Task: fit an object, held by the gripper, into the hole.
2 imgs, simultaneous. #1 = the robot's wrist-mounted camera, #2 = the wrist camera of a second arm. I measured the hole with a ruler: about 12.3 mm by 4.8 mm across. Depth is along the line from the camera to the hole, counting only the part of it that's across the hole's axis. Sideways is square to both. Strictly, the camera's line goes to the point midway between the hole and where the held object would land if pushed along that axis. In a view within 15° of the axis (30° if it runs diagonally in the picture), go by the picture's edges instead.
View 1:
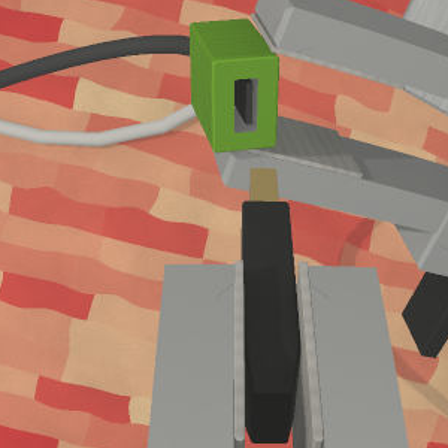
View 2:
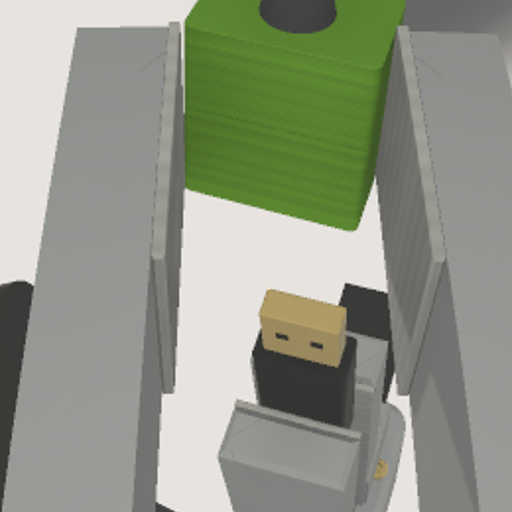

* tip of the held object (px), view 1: (262, 196)
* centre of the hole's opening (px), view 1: (245, 106)
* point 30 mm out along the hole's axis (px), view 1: (288, 177)
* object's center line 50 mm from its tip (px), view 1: (271, 413)
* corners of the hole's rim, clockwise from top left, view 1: (234, 79), (258, 77), (256, 131), (234, 133)
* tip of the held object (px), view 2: (302, 310)
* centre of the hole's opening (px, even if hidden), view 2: (284, 174)
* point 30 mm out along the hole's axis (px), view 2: (270, 328)
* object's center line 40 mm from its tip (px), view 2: (308, 412)
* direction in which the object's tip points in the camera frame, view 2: [-0.11, -0.52, -0.85]
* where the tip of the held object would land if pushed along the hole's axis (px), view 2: (321, 158)
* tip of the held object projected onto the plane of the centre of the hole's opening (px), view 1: (224, 122)
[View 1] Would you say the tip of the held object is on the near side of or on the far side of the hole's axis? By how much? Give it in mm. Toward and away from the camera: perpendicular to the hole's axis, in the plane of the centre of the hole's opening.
far side, 1.1 mm
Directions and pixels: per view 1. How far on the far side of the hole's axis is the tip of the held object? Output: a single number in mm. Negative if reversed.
1.1
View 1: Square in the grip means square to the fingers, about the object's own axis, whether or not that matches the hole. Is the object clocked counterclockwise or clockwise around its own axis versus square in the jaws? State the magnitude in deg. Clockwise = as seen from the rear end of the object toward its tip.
0 degrees
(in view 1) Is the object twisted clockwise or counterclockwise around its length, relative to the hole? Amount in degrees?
0 degrees
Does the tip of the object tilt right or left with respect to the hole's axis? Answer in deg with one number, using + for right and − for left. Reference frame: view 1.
13
